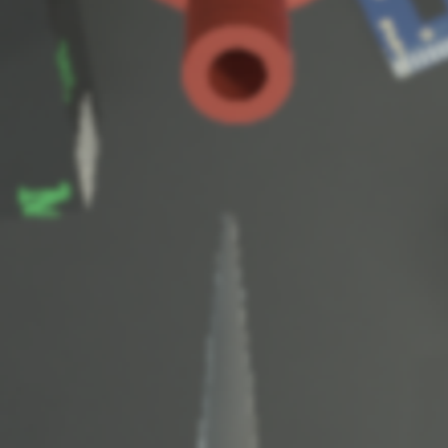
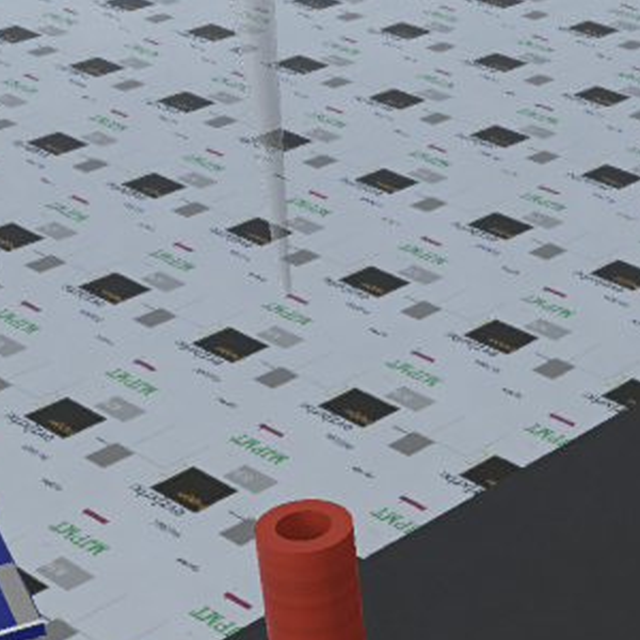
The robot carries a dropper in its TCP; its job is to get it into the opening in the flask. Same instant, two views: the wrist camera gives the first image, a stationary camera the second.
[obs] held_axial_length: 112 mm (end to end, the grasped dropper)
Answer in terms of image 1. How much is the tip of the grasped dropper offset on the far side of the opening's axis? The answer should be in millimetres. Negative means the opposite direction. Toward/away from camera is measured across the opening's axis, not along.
-1.2
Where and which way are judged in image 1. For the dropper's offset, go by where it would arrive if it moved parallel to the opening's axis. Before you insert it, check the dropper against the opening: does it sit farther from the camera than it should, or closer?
Closer
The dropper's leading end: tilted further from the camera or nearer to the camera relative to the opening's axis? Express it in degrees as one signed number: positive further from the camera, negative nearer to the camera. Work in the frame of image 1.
0.0
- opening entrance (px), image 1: (237, 75)
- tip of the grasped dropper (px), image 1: (228, 218)
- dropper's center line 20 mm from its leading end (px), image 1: (228, 330)
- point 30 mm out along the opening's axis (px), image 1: (238, 207)
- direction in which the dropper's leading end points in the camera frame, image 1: [0.00, -0.57, 0.82]
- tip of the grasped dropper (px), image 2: (286, 290)
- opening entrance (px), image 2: (303, 525)
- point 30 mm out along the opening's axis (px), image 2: (279, 324)
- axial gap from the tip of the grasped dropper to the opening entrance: 34.1 mm
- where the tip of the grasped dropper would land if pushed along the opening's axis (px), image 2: (313, 520)
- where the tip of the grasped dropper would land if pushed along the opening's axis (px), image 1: (228, 66)
